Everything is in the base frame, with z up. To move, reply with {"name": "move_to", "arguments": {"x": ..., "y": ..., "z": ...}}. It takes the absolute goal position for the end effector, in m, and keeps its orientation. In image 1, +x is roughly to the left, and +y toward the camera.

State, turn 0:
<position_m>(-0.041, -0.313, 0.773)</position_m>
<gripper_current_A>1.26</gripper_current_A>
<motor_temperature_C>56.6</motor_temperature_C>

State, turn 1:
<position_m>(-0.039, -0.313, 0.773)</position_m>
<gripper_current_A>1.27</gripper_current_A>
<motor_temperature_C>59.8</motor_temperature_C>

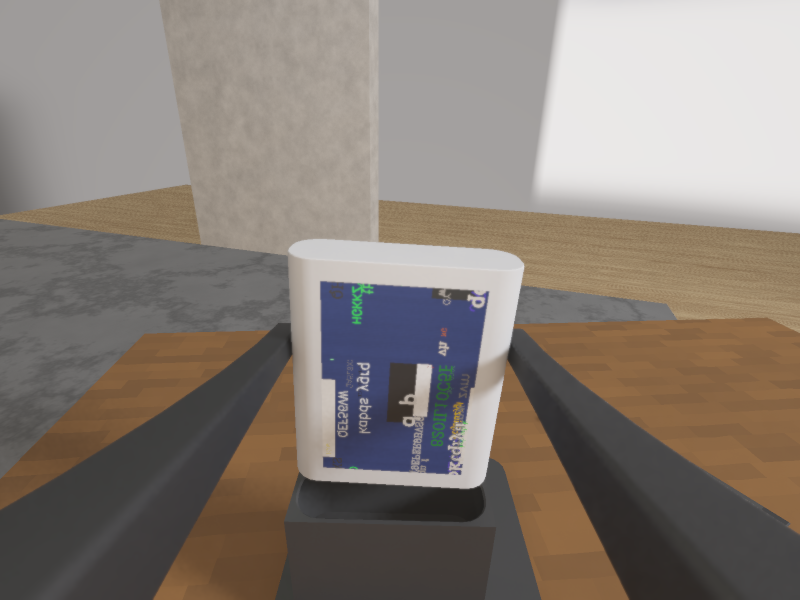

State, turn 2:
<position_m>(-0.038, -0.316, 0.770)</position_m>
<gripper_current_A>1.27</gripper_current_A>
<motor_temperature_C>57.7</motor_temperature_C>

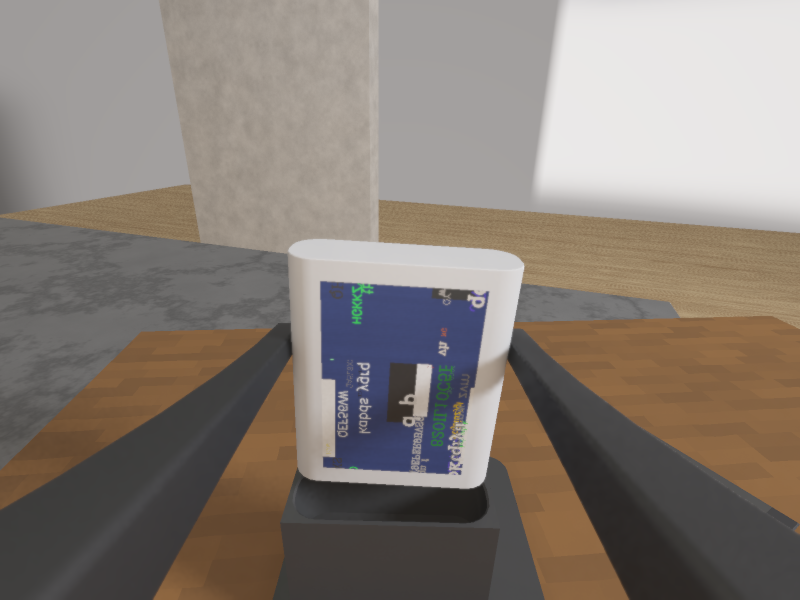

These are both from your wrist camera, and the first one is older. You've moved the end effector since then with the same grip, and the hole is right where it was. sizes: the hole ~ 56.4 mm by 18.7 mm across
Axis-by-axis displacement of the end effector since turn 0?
(0.003, -0.003, -0.003)

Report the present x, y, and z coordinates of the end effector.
(-0.038, -0.316, 0.770)

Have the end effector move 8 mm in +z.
{"name": "move_to", "arguments": {"x": -0.038, "y": -0.316, "z": 0.778}}
